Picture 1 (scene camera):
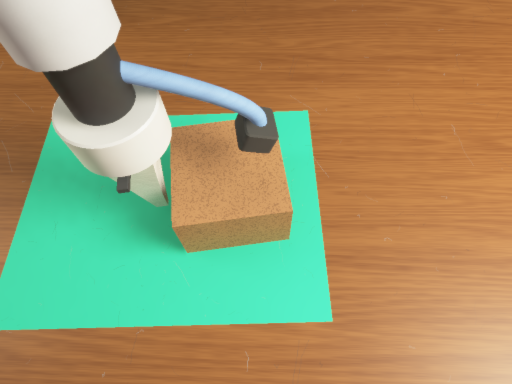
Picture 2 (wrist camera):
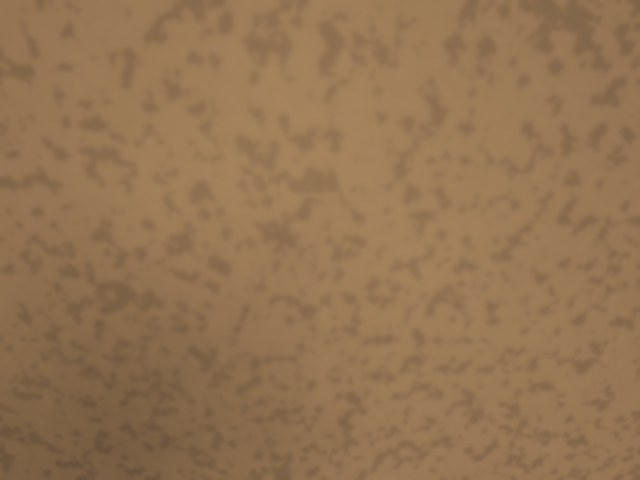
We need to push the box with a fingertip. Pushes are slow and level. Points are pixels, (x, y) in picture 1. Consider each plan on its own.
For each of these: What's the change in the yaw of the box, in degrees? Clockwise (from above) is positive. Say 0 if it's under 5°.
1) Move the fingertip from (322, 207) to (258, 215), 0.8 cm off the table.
10
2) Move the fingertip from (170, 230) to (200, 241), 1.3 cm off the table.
-19
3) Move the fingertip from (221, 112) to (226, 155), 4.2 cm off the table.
0
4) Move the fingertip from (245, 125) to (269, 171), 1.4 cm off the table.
26
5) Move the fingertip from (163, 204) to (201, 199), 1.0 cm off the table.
0
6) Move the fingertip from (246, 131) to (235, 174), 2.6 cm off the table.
0
